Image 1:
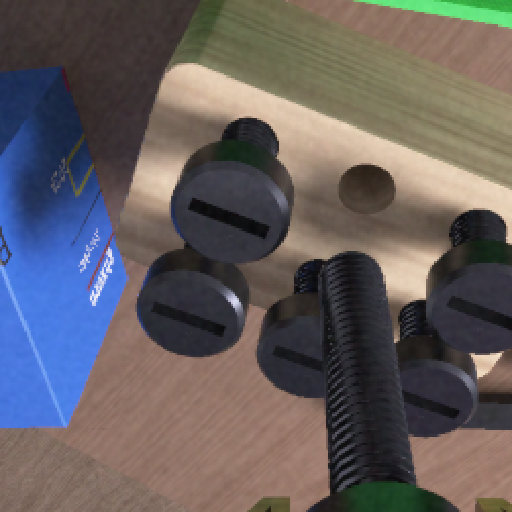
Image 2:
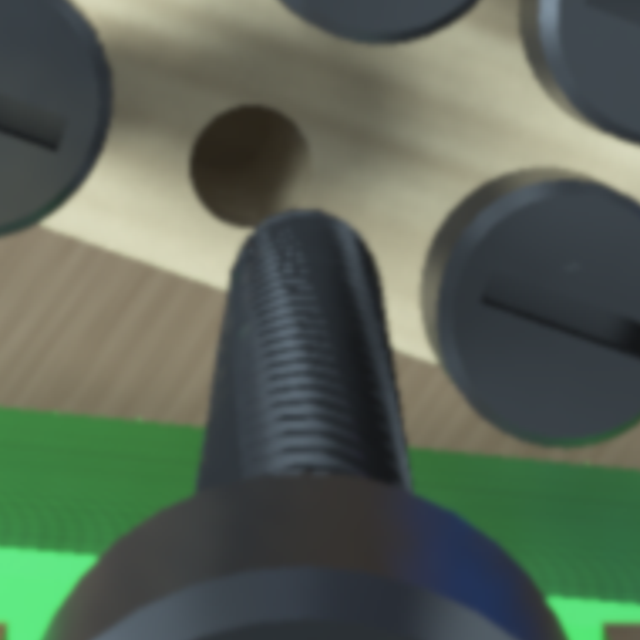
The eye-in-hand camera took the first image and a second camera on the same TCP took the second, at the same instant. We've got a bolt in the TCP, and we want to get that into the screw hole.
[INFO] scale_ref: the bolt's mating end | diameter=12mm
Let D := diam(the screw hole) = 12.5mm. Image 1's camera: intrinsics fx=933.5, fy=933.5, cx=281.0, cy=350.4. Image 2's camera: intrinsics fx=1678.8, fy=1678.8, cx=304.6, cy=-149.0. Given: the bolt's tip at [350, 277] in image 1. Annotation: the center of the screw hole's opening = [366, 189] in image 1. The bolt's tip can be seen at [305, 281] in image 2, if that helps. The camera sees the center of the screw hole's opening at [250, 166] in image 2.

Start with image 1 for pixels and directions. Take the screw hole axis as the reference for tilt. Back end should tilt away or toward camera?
away
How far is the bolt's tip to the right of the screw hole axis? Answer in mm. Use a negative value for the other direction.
-1
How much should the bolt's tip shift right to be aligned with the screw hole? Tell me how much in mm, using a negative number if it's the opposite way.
+1
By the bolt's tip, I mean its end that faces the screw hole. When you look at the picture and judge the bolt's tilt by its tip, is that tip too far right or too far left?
The tip is too far left.
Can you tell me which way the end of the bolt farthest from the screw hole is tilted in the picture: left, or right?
Right
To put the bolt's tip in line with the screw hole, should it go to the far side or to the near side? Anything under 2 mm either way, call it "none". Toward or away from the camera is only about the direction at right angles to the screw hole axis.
Far side
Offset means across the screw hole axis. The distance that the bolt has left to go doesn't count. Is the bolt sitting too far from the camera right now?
No
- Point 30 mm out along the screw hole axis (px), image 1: [359, 270]
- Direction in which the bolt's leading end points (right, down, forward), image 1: [0.01, -0.58, 0.82]
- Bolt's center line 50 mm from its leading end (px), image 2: [305, 577]
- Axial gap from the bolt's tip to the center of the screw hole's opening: 38 mm
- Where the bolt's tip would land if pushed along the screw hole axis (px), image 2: [264, 206]
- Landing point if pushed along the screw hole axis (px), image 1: [361, 173]
